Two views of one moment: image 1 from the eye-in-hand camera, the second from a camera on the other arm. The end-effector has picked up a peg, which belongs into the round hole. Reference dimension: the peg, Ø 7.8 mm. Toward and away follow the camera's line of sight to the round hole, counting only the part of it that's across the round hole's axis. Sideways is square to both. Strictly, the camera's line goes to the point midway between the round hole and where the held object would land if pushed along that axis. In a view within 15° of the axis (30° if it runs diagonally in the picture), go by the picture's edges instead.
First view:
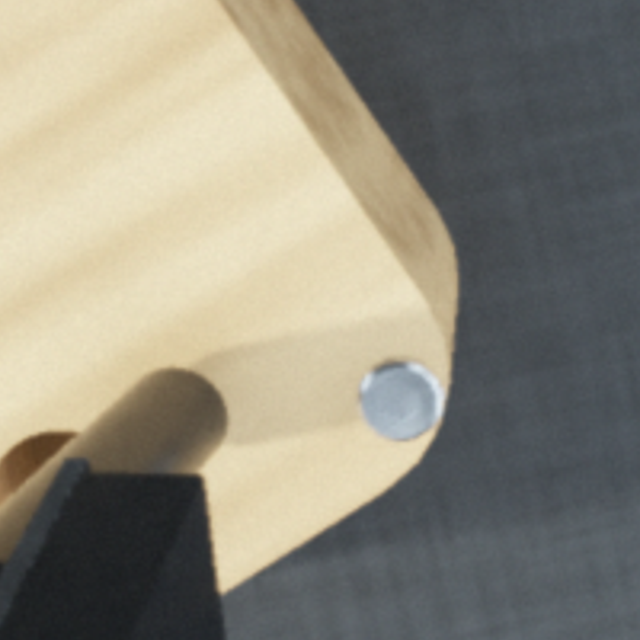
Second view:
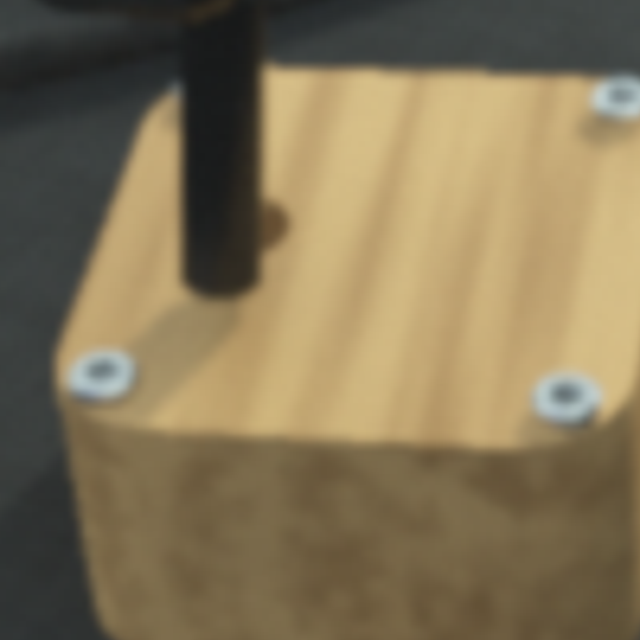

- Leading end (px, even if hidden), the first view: (177, 415)
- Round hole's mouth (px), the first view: (60, 497)
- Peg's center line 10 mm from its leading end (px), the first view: (133, 460)
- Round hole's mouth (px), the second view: (236, 227)
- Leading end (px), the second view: (220, 283)
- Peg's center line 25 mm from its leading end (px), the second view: (223, 43)
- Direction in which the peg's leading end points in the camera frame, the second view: [-0.02, 0.87, 0.49]
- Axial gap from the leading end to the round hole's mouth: 1.6 mm
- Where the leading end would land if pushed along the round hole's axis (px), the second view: (222, 297)
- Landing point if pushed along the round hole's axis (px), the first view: (181, 408)
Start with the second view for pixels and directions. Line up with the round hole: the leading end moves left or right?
Right
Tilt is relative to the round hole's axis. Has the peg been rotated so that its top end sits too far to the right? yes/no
yes
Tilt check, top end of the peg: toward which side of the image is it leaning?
Right
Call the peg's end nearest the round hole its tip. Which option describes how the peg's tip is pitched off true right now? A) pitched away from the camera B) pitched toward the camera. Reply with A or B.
B
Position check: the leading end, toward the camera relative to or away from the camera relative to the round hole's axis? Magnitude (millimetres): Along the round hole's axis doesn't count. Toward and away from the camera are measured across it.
Toward, 10.6 mm
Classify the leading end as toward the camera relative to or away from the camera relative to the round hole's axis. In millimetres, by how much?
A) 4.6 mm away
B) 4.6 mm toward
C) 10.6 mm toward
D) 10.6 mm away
C
